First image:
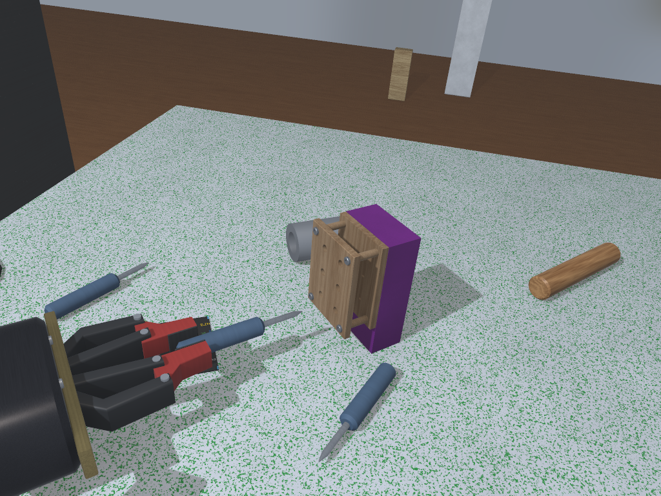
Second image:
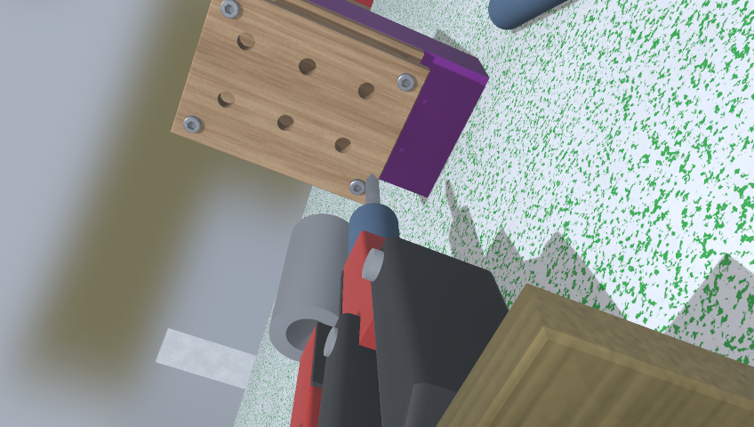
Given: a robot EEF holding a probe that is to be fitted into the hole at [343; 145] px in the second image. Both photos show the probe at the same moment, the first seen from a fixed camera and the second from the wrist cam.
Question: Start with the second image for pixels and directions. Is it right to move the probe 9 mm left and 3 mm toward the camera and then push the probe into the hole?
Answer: Yes. It's already straight, so go ahead.
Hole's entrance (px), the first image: [320, 294]
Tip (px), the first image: [302, 311]
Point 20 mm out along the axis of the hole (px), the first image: [294, 302]
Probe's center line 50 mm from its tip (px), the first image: [233, 334]
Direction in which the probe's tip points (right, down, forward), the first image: [0.84, -0.24, 0.49]
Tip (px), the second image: [371, 174]
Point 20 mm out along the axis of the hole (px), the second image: [341, 171]
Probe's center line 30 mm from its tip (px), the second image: [373, 221]
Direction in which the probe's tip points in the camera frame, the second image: [-0.02, -0.45, 0.89]
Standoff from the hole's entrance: 14 mm
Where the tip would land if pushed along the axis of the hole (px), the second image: [371, 155]
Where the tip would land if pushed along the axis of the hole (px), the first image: [320, 305]
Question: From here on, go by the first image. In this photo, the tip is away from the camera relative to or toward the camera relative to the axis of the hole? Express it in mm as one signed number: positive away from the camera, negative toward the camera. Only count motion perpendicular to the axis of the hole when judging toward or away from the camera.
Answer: 6
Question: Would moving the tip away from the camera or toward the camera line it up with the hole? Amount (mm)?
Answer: Toward, 6 mm
